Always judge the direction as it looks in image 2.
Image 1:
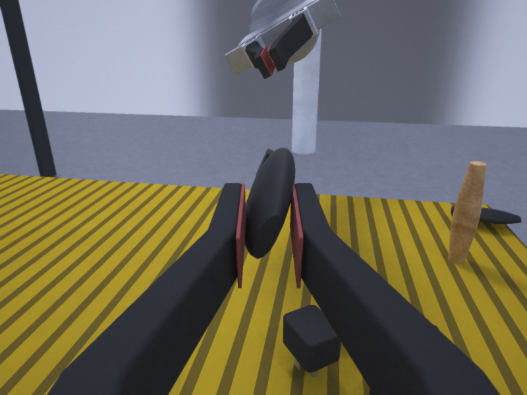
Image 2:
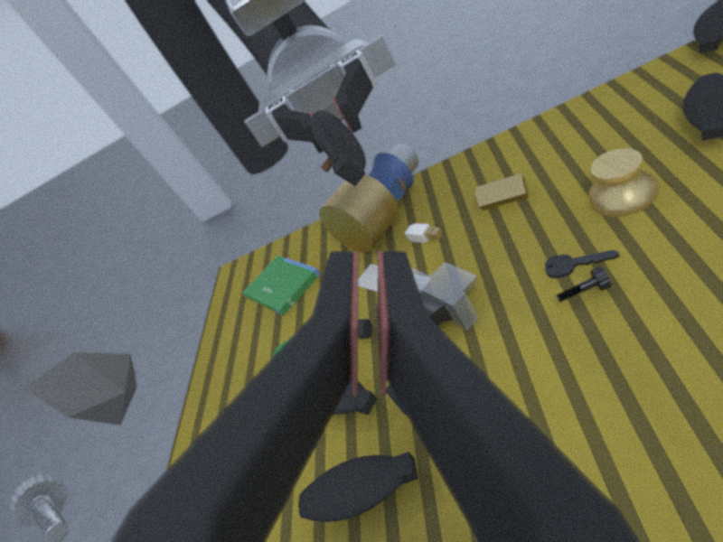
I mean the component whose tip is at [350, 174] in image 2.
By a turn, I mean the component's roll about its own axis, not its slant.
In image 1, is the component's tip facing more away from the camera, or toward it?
Away
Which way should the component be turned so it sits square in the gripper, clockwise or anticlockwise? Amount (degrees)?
Clockwise, 24°
